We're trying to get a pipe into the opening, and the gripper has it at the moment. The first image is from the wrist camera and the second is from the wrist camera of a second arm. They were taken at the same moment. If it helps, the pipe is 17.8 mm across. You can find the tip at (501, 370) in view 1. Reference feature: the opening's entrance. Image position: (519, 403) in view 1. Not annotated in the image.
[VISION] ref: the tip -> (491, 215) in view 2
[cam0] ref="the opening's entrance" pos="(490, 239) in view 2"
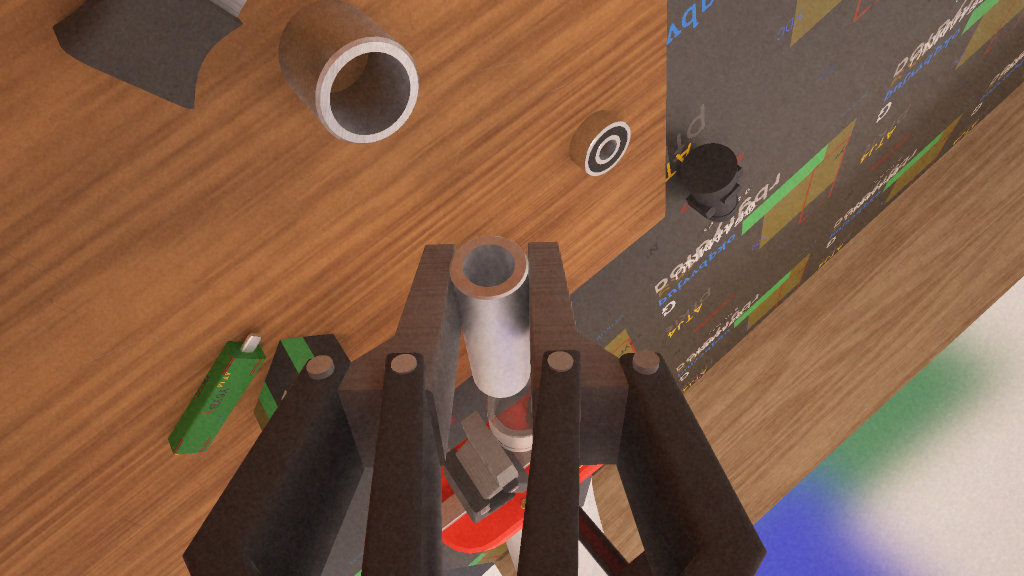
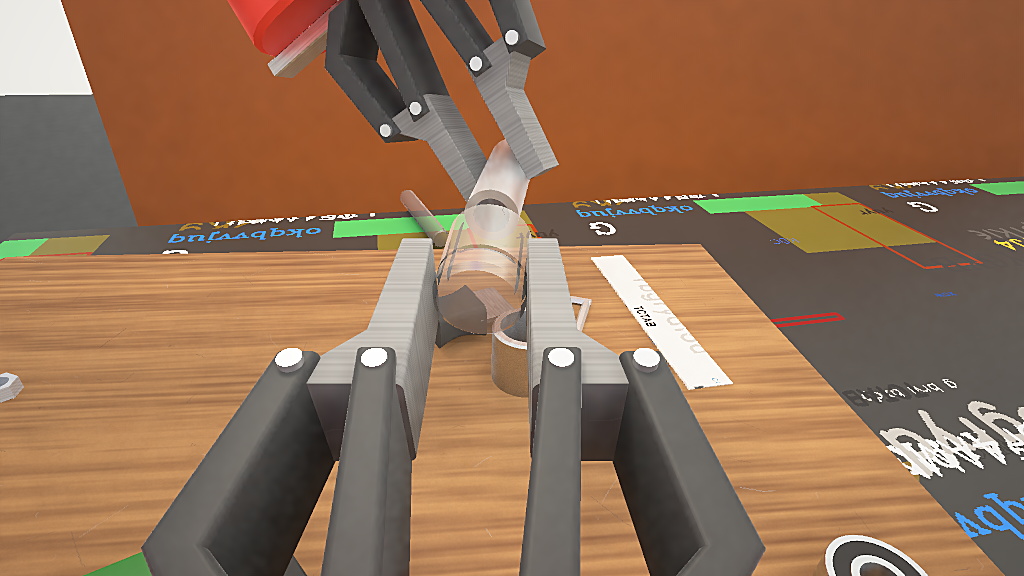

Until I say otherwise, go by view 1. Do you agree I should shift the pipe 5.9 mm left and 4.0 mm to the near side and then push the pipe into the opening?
No. That move goes the wrong way. Swing the pipe's tail end 7.0 deg to the near side, pivoting on its tip. Shift the pipe 5.9 mm right and 4.0 mm to the near side. Then slide it straight in.
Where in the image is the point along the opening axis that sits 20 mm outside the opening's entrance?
(520, 386)
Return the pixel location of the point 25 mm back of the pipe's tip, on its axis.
(496, 330)
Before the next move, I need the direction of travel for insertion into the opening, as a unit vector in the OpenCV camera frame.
[0.00, 0.45, 0.89]
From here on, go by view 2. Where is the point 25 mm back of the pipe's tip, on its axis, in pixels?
(502, 186)
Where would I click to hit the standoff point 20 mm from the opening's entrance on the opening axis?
(497, 203)
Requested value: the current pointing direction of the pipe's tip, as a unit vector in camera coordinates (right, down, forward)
[-0.12, 0.53, -0.84]
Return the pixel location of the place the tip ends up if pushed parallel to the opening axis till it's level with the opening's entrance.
(482, 258)
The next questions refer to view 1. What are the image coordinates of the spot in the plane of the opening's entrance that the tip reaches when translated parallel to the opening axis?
(502, 392)
